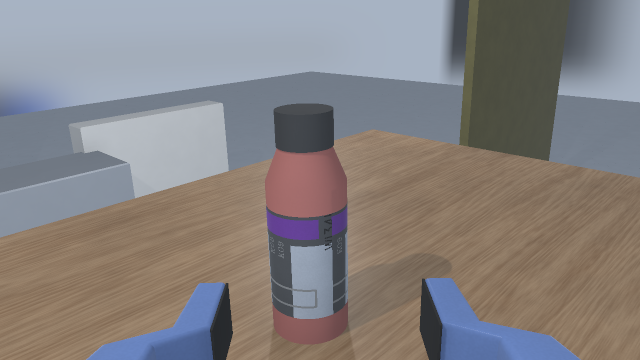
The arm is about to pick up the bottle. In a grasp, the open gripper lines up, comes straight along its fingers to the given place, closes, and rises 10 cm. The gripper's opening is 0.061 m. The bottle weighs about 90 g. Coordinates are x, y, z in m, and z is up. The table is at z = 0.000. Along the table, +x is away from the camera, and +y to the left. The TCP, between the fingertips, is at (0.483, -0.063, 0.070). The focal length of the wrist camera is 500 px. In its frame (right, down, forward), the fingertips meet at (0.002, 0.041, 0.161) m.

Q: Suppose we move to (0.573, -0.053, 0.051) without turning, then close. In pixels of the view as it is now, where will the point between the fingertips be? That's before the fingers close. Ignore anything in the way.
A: (305, 238)

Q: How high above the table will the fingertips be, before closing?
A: 0.051 m

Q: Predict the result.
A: It's held firmly, and lifts cleanly.

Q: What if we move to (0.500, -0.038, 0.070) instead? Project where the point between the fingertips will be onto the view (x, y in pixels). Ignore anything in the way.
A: (257, 280)

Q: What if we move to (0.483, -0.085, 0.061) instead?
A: (396, 327)

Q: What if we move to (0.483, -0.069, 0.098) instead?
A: (344, 224)

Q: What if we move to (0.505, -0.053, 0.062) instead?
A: (299, 290)

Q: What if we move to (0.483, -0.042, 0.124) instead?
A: (250, 144)

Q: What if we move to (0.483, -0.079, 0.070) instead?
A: (376, 305)
